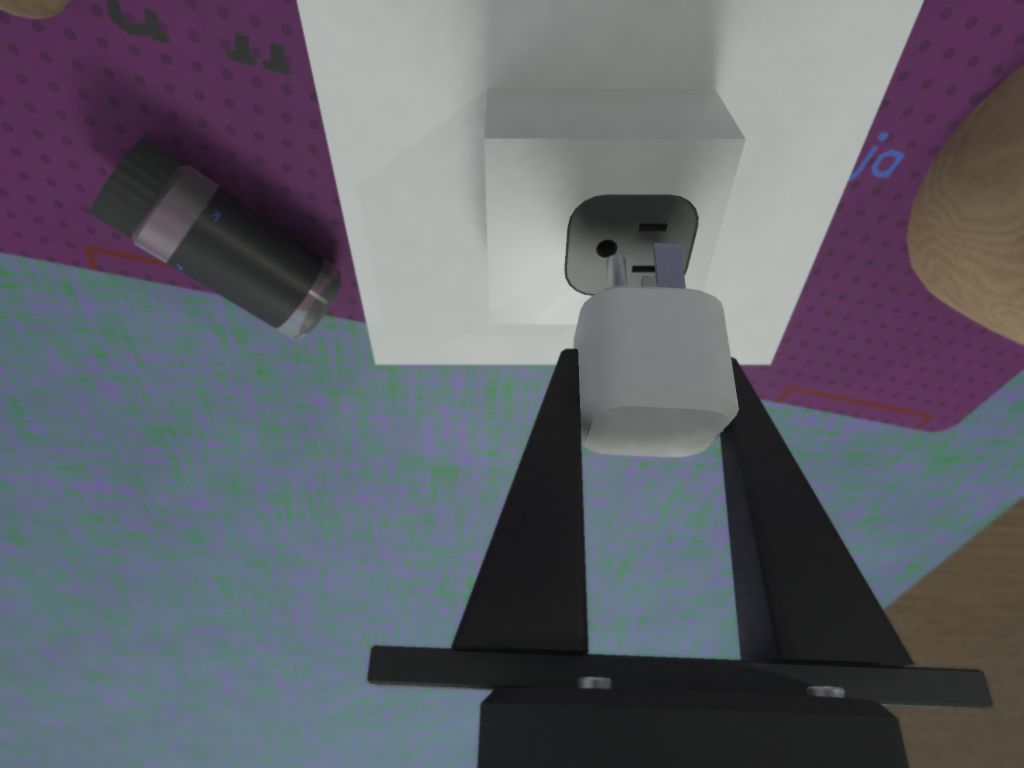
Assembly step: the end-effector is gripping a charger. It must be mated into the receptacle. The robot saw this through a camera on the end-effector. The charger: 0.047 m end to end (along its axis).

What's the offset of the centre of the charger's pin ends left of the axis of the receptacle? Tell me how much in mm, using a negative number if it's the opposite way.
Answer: -1.8
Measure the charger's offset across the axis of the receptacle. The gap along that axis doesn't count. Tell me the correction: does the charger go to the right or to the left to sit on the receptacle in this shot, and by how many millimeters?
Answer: To the left, 1.8 millimeters
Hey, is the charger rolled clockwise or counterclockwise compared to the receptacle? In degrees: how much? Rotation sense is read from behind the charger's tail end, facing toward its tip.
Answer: Clockwise, 2 degrees
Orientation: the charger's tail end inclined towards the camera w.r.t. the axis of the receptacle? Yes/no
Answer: No
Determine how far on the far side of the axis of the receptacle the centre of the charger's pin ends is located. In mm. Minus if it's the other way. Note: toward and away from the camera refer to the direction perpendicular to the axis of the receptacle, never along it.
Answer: -1.8
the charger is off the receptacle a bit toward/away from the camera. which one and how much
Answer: toward, 1.8 mm
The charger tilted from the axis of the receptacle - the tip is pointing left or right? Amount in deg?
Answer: Right, 7 degrees
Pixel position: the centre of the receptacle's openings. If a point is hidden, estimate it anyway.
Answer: (629, 248)
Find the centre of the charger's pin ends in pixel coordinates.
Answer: (639, 260)
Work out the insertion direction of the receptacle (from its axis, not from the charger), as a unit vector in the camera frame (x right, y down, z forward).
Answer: [0.00, -0.72, 0.70]
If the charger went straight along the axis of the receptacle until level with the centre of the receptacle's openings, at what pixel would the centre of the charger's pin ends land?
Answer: (634, 241)
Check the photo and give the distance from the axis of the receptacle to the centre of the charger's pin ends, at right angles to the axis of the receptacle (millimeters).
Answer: 2.5 mm
